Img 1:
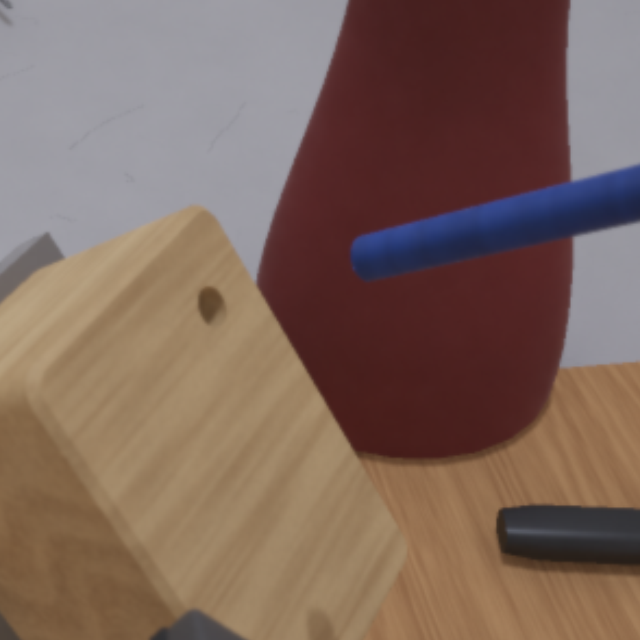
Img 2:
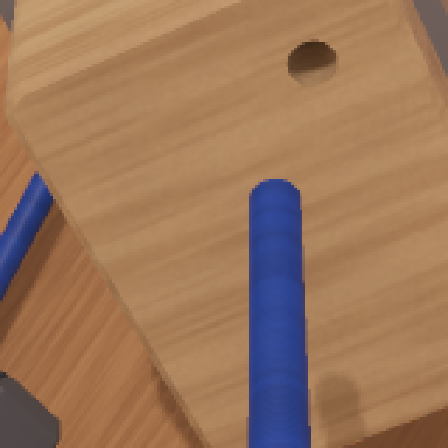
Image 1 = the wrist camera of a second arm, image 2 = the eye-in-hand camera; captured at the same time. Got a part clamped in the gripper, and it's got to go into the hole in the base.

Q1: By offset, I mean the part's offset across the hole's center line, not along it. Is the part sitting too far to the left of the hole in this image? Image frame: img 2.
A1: Yes
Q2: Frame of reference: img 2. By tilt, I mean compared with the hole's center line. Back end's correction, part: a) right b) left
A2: a
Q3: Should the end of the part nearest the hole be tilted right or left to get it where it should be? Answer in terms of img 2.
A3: left
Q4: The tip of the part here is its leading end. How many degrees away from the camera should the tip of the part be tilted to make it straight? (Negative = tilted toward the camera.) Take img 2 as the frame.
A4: 3°
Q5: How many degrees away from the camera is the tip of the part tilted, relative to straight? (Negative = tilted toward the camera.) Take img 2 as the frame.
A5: -3°
